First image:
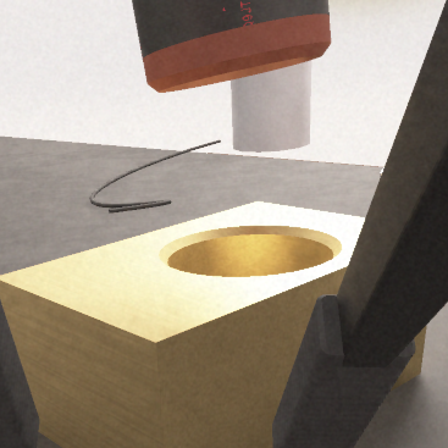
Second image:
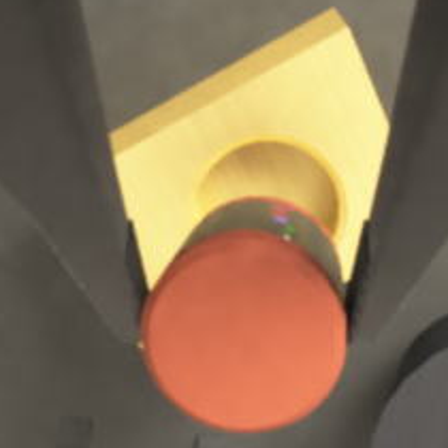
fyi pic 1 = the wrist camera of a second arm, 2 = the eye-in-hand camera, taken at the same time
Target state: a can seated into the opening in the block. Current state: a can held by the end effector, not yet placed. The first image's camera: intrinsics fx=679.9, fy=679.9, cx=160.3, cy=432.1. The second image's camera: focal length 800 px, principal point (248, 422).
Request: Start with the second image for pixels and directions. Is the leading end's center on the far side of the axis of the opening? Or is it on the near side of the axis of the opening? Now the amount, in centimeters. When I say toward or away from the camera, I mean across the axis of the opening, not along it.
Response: 0.16 cm to the far side

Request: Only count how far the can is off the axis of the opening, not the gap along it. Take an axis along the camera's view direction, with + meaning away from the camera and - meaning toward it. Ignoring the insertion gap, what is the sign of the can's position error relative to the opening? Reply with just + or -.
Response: +

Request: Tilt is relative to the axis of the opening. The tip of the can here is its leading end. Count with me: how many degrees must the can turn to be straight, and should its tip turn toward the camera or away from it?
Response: 8 degrees, toward the camera.

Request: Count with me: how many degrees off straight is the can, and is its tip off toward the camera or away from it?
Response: 8 degrees, away from the camera.

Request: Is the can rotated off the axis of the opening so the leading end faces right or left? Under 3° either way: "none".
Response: right
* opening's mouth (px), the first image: (249, 248)
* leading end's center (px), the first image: (238, 74)
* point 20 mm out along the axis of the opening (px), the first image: (248, 162)
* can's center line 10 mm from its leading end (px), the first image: (231, 22)
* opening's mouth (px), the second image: (267, 217)
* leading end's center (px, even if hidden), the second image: (259, 278)
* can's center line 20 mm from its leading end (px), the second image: (252, 303)
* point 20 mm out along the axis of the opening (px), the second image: (268, 243)
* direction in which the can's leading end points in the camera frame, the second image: [0.09, -0.44, 0.90]
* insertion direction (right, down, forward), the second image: [0.00, -0.55, 0.83]
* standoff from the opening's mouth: 3.85 cm
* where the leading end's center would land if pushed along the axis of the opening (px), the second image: (258, 223)
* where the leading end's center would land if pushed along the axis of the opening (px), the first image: (241, 251)
